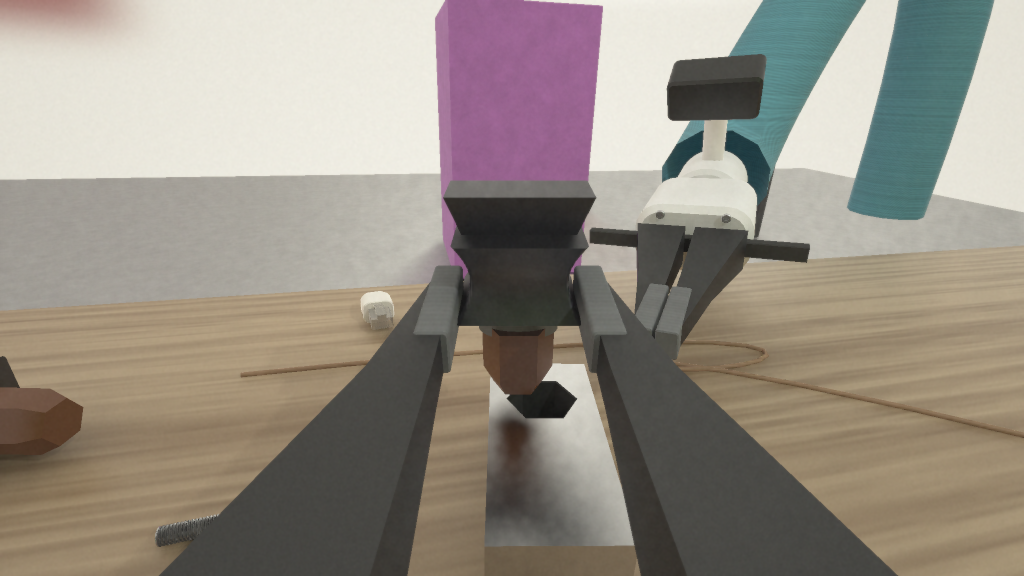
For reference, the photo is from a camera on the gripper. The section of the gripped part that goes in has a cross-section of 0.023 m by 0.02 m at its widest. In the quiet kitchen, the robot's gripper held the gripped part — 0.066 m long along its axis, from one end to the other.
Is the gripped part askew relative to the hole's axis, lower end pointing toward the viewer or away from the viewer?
away

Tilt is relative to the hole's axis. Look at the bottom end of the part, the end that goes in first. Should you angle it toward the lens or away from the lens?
toward

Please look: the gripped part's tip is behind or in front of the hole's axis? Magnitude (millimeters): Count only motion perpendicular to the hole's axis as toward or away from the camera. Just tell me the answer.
0.6 mm in front

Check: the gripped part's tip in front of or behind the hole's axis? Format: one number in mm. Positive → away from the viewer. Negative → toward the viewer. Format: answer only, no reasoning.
-0.6
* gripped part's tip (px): (517, 380)
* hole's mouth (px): (541, 398)
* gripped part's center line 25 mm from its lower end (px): (518, 317)
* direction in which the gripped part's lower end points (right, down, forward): [0.00, 0.88, 0.47]
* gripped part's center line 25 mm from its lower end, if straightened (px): (519, 314)
